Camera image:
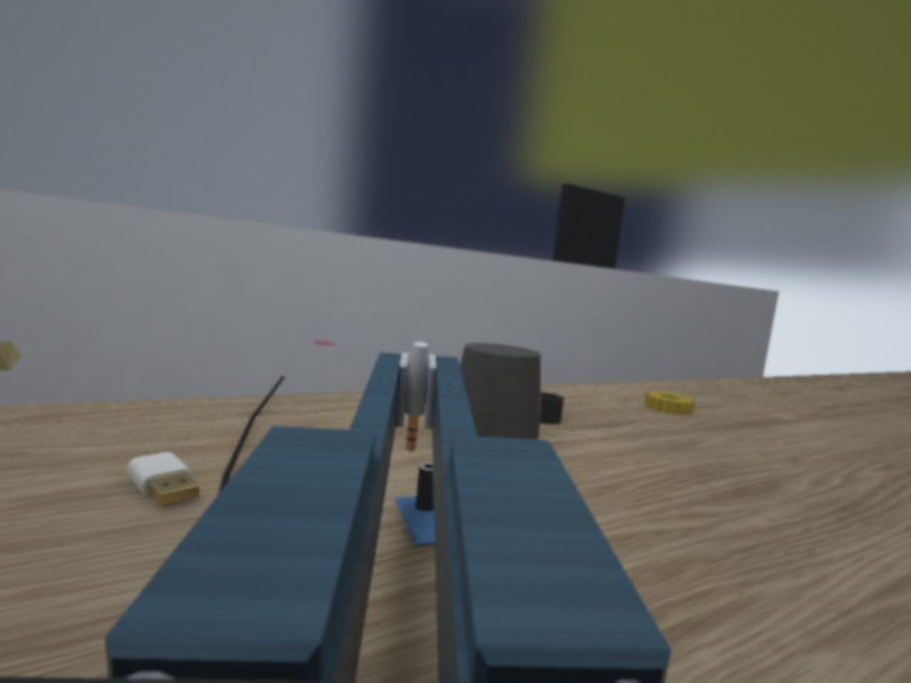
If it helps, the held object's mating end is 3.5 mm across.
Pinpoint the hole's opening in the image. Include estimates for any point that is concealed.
(429, 466)
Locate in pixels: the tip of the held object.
(410, 449)
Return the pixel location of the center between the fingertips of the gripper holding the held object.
(416, 382)
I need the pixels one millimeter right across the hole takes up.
2.9
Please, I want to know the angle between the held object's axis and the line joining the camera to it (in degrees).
60.0 degrees
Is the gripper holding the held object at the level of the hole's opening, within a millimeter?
No
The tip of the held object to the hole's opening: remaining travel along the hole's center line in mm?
8 mm
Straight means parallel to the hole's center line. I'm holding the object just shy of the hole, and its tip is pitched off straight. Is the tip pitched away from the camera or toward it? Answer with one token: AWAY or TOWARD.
AWAY
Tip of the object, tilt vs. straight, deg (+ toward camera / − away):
-9.5°
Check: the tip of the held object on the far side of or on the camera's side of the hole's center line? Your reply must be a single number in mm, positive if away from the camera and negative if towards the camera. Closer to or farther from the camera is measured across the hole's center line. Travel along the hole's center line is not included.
-6
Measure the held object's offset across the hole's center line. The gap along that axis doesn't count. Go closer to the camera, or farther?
Farther.
